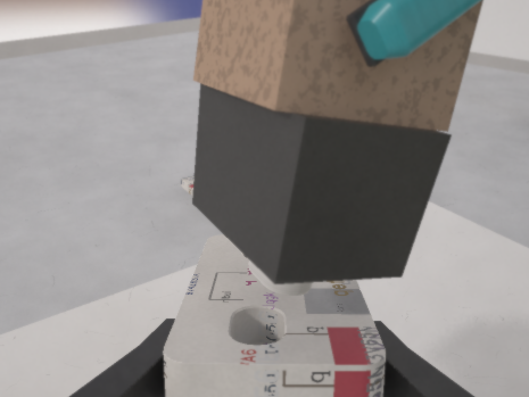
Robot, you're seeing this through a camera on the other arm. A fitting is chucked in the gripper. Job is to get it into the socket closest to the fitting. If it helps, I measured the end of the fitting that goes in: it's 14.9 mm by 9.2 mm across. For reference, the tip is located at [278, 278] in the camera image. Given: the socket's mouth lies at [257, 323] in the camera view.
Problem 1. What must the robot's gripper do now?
Tilt the fitting's rear end 9° to the left and 2° further from the camera, pivoting on its tip. Twist it 27° clockwise, as seen from its rear end. Shift the fitting 4 mm to the left. Then guide it straight in.
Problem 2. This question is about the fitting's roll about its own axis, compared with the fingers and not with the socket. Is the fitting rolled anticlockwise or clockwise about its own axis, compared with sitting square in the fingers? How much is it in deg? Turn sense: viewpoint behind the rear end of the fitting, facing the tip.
2° anticlockwise
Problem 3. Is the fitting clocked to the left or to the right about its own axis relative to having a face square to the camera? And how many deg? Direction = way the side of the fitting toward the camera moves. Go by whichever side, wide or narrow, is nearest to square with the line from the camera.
32° right
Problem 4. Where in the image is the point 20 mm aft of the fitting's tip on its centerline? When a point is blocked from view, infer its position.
[298, 173]
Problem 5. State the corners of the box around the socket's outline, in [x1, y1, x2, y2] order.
[230, 306, 284, 343]
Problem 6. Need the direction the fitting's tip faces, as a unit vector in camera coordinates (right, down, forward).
[-0.17, 0.94, 0.29]
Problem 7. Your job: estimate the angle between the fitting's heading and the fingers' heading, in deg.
52
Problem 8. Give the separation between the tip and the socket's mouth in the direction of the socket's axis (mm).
9
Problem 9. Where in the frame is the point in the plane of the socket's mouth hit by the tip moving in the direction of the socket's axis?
[278, 323]
